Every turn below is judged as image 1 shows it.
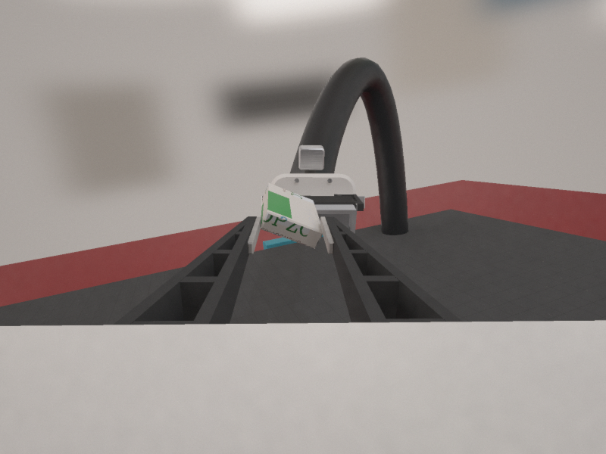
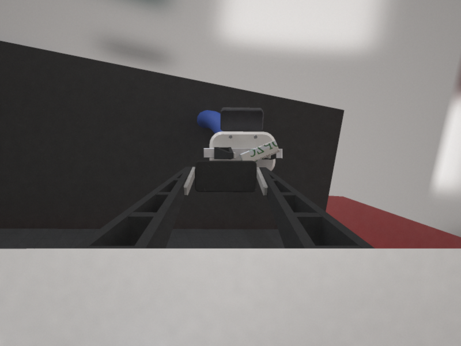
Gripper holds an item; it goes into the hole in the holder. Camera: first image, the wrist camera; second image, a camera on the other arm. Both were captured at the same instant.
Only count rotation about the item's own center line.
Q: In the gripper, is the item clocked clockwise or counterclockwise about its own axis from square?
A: clockwise

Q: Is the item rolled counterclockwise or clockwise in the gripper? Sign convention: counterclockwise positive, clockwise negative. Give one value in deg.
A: -23
